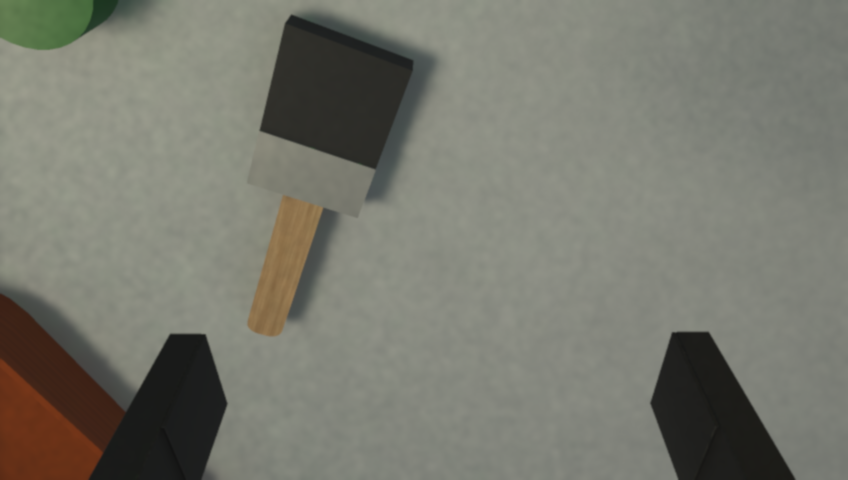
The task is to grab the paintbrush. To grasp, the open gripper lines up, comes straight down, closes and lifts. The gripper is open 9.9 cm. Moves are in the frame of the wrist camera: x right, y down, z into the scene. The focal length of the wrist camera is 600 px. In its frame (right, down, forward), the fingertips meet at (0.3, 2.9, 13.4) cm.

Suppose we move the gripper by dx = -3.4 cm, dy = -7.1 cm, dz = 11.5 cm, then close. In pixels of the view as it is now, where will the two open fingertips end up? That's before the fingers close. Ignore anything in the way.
(231, 139) and (469, 136)

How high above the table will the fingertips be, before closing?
0.7 cm

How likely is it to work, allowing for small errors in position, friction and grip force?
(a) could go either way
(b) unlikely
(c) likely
c

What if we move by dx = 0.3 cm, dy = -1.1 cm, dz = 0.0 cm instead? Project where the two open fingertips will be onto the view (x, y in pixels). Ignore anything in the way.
(232, 320) and (675, 319)

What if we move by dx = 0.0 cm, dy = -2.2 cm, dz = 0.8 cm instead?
(229, 270) and (646, 267)

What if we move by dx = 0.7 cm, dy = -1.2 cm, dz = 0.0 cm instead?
(246, 316) and (689, 314)

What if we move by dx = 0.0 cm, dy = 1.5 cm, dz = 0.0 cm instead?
(217, 435) and (660, 435)

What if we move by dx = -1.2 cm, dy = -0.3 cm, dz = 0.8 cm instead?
(180, 349) and (596, 348)

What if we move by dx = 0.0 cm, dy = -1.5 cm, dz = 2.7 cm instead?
(251, 293) and (620, 291)

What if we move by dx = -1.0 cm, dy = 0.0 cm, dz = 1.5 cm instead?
(198, 357) and (596, 356)

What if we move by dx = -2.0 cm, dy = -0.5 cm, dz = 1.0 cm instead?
(149, 339) and (559, 338)
